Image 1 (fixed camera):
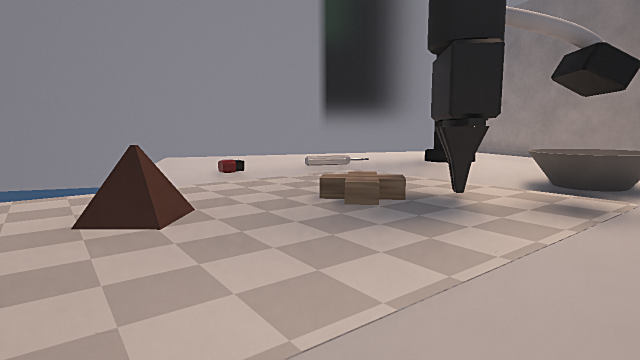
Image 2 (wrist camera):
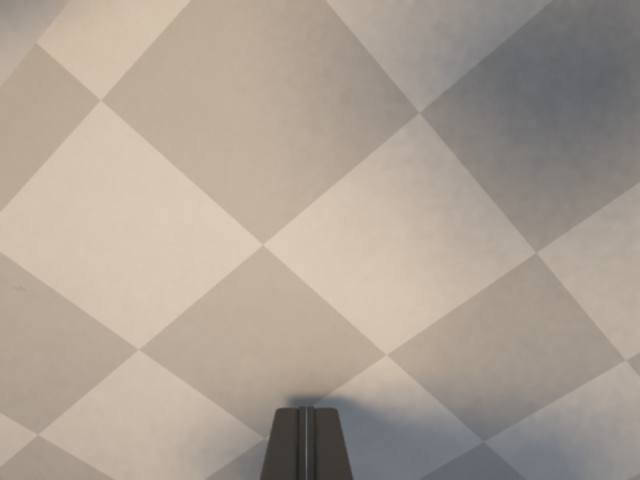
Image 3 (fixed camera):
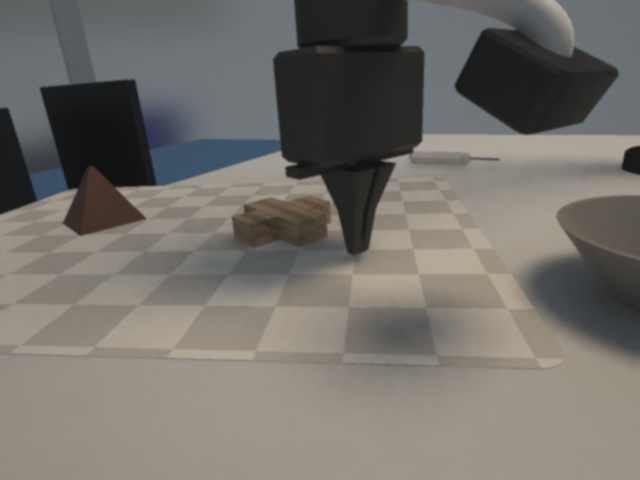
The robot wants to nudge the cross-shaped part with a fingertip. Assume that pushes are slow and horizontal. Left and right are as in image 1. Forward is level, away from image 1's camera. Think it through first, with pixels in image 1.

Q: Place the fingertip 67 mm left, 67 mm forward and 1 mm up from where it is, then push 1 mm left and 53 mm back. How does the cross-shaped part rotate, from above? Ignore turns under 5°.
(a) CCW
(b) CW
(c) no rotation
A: Center of mass: (362, 186)
Path: (371, 181) to (378, 189)
Looking along the push, its line passes 15 mm left of the center of mass.
Pushing on the left turns it clockwise.
Answer: b
